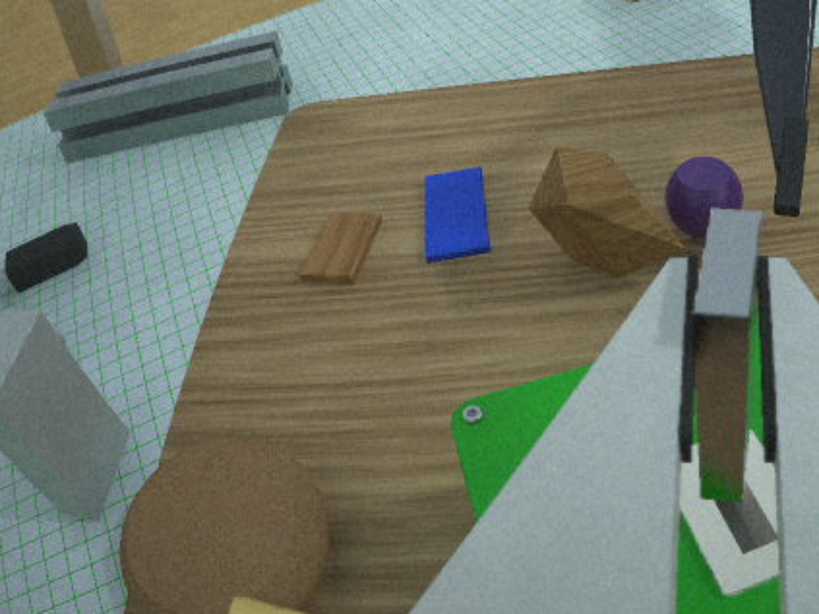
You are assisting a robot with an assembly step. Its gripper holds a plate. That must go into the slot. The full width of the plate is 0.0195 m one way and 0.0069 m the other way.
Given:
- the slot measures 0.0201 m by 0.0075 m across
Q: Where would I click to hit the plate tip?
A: [727, 452]
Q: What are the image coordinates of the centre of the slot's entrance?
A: [738, 505]
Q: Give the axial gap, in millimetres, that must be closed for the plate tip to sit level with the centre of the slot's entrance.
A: 21.8 mm
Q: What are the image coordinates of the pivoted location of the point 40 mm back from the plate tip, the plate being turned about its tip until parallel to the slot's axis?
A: [727, 297]
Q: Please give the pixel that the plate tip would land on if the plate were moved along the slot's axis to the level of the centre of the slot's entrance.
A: [727, 509]
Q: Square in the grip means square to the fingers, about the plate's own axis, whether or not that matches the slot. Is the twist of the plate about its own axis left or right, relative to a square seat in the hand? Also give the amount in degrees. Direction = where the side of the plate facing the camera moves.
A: Left, 5.7 deg
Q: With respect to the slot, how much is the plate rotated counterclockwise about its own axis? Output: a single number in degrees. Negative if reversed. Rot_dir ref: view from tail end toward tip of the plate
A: -30.4
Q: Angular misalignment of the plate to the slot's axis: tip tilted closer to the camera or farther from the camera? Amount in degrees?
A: Closer, 0.1 deg
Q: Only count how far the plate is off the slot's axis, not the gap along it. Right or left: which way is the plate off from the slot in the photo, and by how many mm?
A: Left, 2.0 mm
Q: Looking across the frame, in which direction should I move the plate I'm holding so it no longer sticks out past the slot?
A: To the right.
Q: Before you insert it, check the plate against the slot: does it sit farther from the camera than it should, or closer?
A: Closer
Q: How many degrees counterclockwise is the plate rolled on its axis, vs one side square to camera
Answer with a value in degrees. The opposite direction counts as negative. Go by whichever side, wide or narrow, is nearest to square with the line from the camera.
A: -5.3
